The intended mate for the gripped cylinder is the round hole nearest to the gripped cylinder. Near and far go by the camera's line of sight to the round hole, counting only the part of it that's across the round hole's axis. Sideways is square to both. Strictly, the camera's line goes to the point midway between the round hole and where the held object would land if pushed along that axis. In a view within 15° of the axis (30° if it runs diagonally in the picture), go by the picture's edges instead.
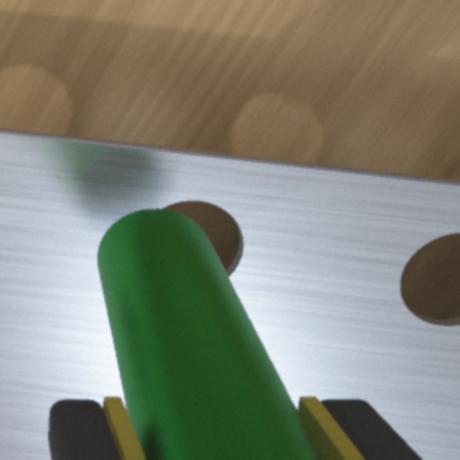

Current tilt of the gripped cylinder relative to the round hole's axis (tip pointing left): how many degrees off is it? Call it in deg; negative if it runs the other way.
-3

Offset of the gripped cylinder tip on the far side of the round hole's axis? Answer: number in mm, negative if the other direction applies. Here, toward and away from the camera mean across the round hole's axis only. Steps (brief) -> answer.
Tip at (154, 260), round hole at (189, 248)
Gap along the axis ≈ 13.6 mm
Pushed straight in, it lands at (137, 222)
Its miss has a component of 44.4 px towards the camera
Scale that way ≈ 4.44 px/mm
Offset = 44.4 / 4.44 = 10.0 mm
Answer: -10.0

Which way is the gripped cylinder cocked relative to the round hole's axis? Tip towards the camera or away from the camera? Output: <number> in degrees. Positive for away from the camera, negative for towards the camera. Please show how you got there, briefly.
If it were straight, the gripped cylinder would be seen about 35° from end-on
It's seen about 32° from end-on
Its back end leans 35 - 32 = 3° towards the camera, so its tip points away from the camera
Answer: 3
